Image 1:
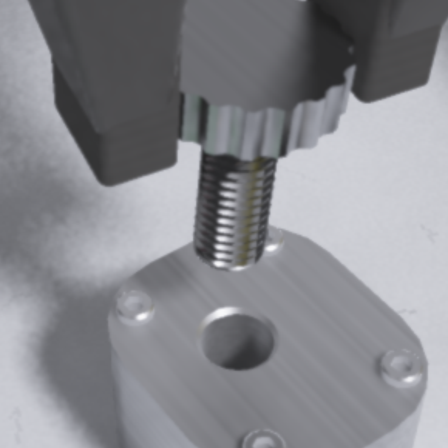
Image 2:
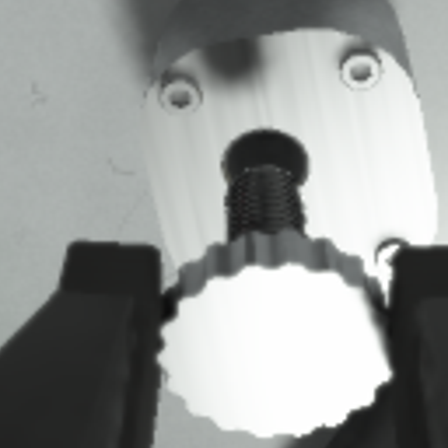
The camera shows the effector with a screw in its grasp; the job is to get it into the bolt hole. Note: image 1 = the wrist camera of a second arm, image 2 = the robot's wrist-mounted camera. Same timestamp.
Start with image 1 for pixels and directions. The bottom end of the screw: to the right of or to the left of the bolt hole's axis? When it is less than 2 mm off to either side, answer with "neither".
neither
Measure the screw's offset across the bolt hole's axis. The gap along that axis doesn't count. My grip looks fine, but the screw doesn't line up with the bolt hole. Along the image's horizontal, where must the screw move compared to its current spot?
To the right of it.
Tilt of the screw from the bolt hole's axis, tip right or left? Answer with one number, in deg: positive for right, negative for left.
-3
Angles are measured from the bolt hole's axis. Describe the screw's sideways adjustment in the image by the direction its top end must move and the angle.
Left, 3°
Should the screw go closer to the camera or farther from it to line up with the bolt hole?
Closer
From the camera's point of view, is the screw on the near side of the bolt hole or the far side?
The far side.
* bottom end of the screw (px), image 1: (228, 247)
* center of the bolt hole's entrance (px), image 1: (237, 338)
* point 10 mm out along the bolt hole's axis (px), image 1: (239, 279)
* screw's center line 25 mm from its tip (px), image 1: (250, 61)
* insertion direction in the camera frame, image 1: [0.05, 0.67, 0.74]
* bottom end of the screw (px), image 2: (264, 196)
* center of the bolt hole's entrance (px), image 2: (265, 165)
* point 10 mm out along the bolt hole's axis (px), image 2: (264, 209)
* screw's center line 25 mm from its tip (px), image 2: (276, 342)
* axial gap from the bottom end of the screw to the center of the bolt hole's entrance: 12.4 mm
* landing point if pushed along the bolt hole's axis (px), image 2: (265, 142)
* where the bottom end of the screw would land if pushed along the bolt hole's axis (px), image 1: (225, 321)
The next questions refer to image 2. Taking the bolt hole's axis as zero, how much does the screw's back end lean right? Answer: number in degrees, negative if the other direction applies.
3
